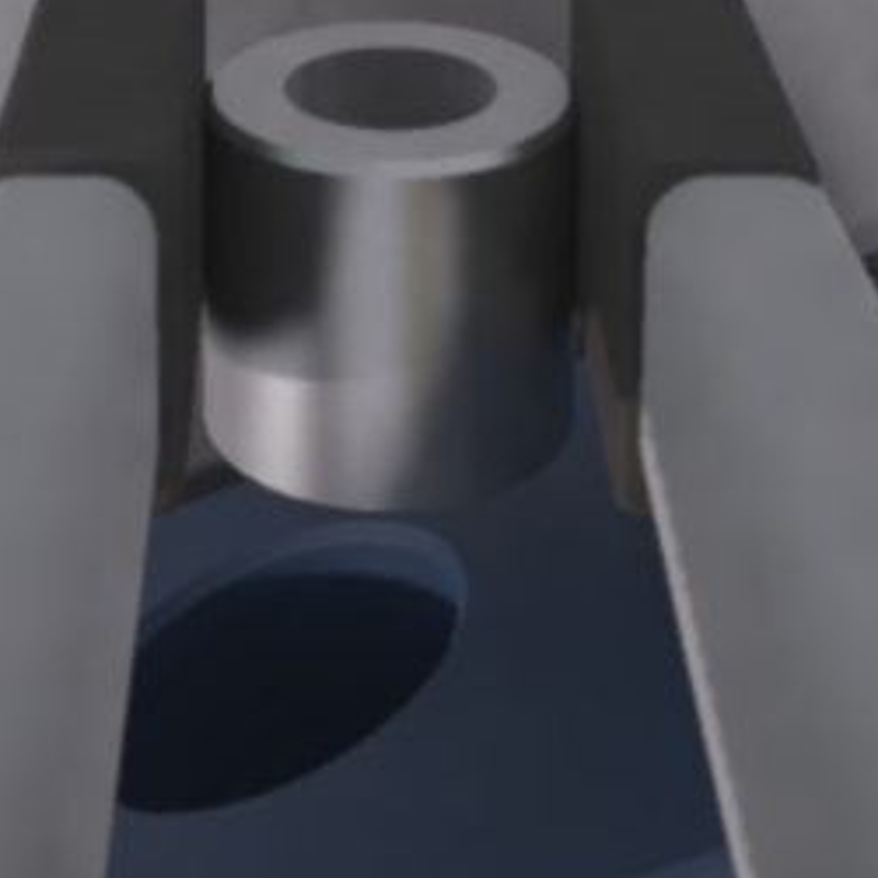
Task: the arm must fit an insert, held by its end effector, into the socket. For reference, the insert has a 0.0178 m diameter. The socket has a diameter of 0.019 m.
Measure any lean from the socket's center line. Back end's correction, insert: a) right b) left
b
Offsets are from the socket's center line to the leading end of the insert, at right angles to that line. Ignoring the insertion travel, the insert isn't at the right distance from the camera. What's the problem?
It's too far from the camera.
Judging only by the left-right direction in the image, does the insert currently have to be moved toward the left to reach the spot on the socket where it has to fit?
Yes
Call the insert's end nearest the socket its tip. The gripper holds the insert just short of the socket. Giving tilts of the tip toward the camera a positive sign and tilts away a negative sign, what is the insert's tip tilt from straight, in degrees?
-6°
